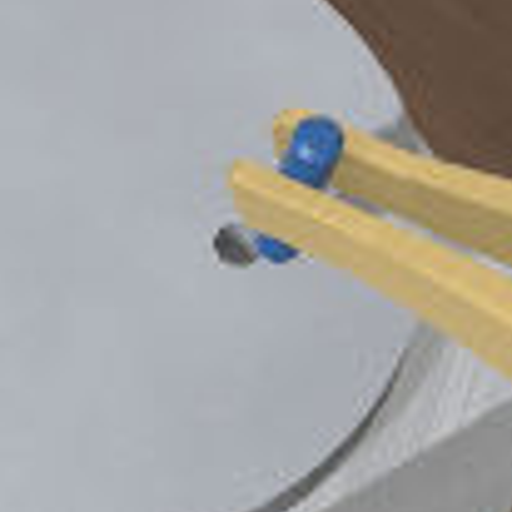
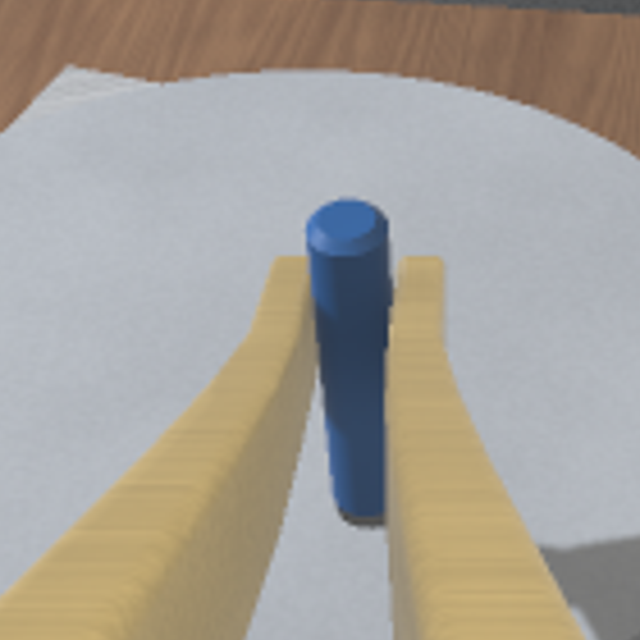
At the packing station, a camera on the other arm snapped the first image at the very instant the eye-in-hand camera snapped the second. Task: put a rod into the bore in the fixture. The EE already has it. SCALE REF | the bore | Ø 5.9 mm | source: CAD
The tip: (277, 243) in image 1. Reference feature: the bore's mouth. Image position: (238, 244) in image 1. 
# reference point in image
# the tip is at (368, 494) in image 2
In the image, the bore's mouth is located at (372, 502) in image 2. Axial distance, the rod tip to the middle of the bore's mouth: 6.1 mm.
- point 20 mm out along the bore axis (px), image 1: (251, 161)
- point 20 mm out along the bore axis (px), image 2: (364, 313)
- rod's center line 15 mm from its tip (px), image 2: (357, 361)
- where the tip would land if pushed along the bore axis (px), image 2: (371, 549)
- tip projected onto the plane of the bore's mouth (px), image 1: (272, 267)
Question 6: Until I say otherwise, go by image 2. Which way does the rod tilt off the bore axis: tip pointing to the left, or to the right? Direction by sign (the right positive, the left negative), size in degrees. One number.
1
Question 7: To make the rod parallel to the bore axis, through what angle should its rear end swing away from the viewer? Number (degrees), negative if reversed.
6
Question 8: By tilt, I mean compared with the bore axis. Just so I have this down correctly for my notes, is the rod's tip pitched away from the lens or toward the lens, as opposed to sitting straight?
Away
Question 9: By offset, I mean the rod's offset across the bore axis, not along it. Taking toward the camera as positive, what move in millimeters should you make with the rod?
-5.1 mm
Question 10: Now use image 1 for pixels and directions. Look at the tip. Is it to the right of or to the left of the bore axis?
right
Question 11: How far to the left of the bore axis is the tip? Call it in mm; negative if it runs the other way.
-4.5
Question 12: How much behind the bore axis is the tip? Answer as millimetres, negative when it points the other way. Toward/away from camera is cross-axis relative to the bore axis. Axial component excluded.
-2.4
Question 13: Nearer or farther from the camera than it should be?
nearer
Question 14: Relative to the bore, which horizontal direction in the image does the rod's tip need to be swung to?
Right
